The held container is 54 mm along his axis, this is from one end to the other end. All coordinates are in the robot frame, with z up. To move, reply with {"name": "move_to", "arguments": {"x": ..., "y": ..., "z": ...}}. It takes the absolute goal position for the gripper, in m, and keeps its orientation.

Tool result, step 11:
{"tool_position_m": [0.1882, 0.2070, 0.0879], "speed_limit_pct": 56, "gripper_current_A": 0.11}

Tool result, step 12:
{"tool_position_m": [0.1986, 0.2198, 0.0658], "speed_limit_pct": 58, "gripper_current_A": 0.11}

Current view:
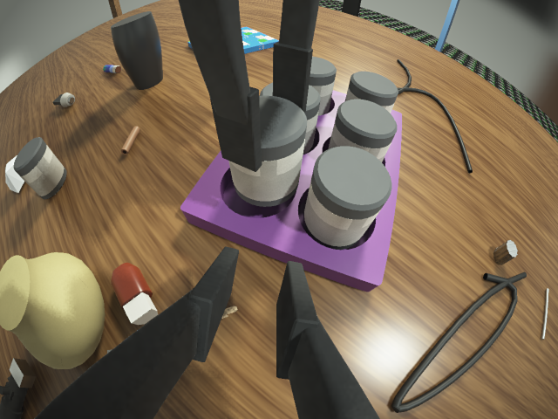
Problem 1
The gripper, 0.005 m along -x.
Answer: {"name": "move_to", "arguments": {"x": 0.1936, "y": 0.2198, "z": 0.0658}}

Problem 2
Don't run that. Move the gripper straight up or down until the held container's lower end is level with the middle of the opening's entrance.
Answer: {"name": "move_to", "arguments": {"x": 0.1986, "y": 0.2198, "z": 0.0618}}
